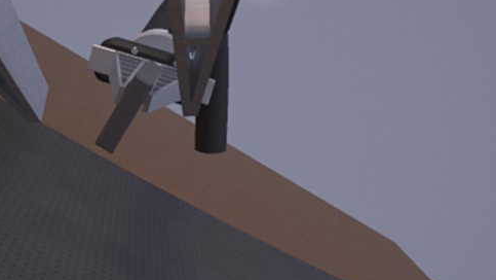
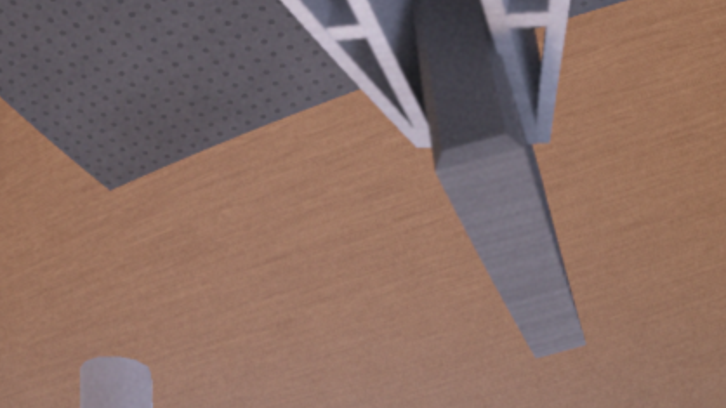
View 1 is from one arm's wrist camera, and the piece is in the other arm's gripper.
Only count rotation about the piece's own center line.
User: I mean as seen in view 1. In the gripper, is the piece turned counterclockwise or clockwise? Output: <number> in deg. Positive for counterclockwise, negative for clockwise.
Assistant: -15
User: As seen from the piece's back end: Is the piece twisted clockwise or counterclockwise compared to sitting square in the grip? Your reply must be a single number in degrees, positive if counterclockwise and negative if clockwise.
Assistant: +15
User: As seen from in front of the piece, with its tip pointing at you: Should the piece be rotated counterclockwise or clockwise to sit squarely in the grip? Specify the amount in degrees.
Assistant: counterclockwise, 15°
